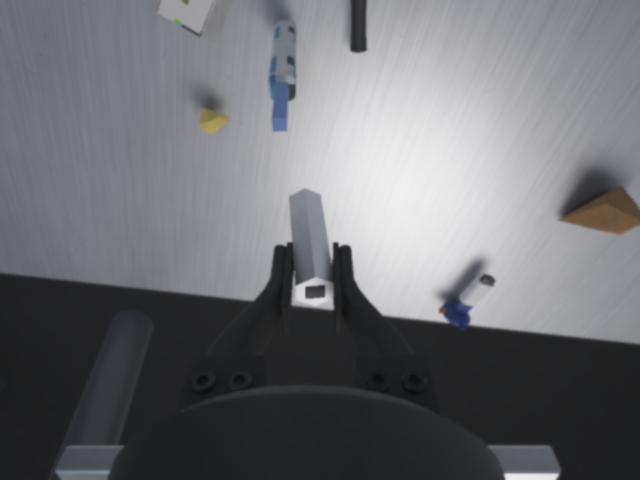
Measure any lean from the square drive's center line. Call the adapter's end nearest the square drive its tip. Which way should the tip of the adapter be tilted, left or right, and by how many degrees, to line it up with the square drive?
Right, 3 degrees
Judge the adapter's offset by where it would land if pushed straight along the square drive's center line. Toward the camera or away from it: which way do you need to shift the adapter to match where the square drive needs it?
Toward
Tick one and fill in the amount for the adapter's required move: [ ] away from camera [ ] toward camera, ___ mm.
Toward camera, 18.3 mm
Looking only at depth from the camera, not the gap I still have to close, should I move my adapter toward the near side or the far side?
Toward the near side.
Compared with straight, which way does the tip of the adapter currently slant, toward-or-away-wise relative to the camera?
Toward the camera
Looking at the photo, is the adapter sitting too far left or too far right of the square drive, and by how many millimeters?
Too far right, 11.1 mm
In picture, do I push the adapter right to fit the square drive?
No
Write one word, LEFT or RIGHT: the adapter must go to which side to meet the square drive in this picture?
LEFT
